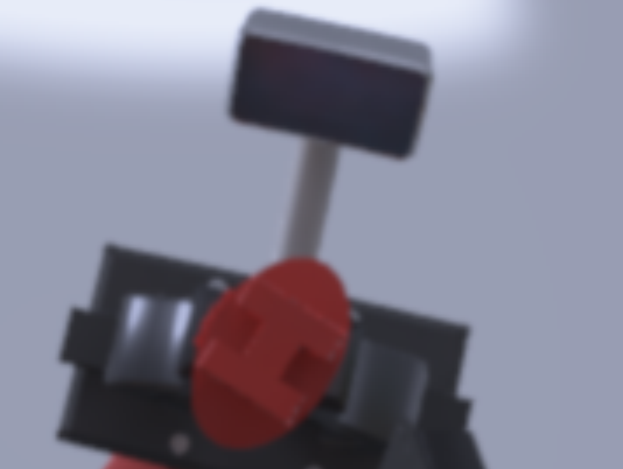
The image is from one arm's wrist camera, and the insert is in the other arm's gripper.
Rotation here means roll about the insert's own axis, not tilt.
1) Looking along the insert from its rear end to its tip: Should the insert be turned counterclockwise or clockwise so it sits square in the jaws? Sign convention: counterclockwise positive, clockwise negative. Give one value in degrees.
-20

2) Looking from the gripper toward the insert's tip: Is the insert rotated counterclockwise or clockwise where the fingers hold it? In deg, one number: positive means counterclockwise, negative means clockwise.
+20

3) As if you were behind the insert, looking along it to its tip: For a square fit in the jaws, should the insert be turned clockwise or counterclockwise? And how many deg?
20° clockwise
